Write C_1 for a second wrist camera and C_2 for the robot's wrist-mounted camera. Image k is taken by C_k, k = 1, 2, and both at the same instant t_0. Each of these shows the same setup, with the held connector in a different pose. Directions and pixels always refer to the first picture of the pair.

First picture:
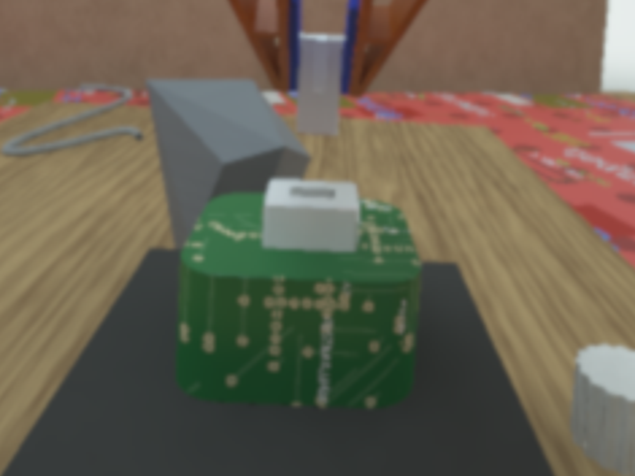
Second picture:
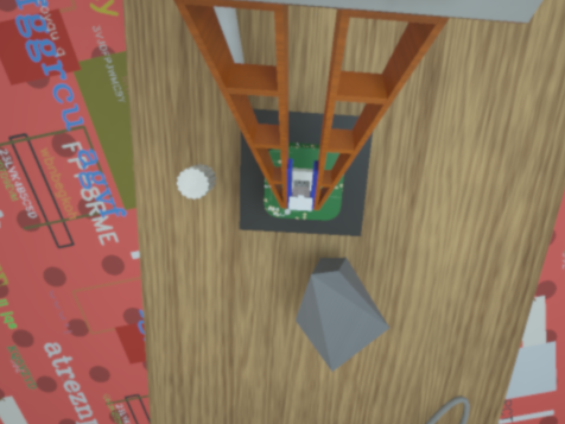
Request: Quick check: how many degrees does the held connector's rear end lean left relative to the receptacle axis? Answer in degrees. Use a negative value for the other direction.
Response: 0

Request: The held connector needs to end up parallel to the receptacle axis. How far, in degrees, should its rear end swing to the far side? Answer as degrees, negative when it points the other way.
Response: 0

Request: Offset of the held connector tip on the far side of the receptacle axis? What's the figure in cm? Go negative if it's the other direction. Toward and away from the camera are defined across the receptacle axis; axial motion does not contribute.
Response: 0.00

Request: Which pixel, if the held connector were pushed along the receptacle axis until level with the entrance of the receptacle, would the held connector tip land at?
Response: [312, 192]

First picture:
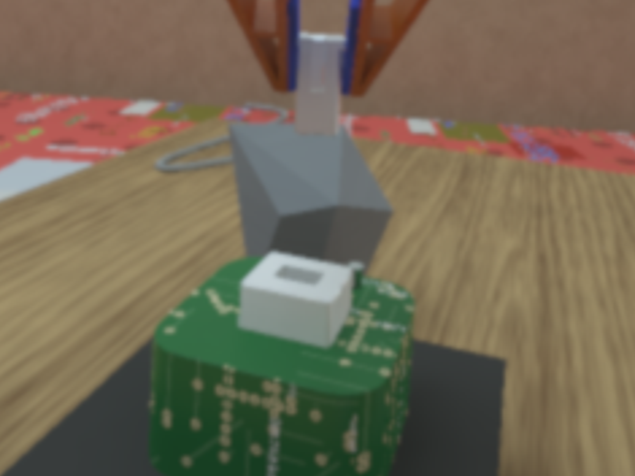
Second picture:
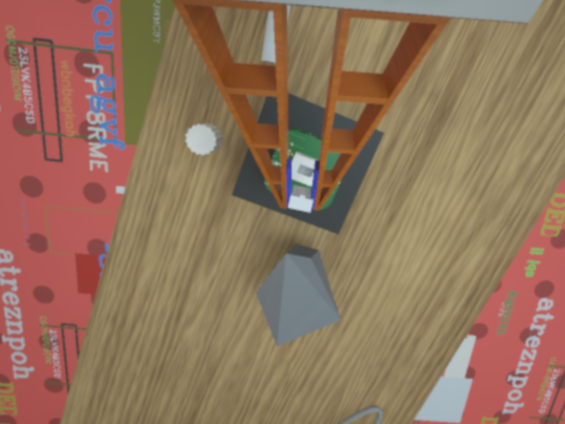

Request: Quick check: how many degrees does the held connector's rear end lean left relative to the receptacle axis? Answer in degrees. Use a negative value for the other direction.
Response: 0

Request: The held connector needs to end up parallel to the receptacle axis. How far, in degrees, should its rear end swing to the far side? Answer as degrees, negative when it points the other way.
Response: 0

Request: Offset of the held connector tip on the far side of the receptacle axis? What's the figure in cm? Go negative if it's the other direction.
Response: 0.55

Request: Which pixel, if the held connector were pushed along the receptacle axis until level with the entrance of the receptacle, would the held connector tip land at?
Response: [308, 263]

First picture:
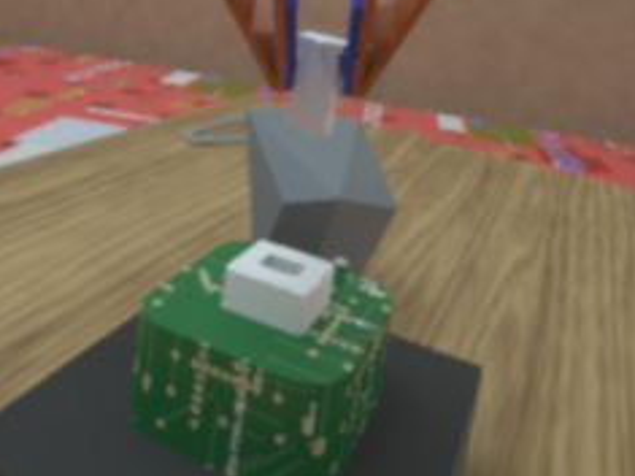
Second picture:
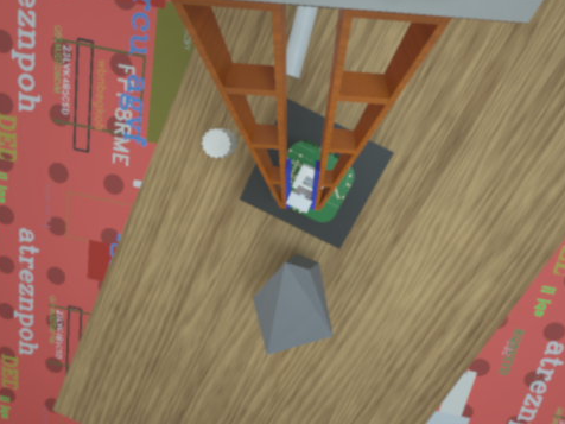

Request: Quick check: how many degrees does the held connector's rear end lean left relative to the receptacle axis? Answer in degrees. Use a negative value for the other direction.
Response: -2

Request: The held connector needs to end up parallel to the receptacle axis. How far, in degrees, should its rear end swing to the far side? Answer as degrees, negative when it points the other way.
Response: 1

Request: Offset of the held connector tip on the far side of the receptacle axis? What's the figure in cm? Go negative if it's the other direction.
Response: -0.07

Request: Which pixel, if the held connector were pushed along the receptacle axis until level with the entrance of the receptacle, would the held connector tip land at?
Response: [289, 267]
